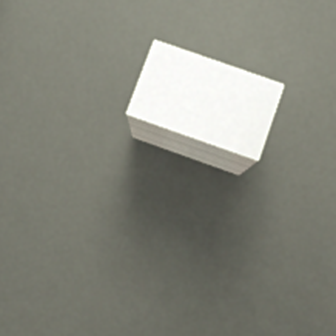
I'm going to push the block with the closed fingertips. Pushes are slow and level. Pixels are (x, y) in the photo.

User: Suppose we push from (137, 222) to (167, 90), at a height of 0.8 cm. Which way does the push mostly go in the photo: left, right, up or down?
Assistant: up

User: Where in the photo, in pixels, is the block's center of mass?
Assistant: (200, 113)

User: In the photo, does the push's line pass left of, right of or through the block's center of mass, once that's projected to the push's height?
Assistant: Left of it

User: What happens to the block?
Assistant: It slides, and turns clockwise by about 60° (seen from above).
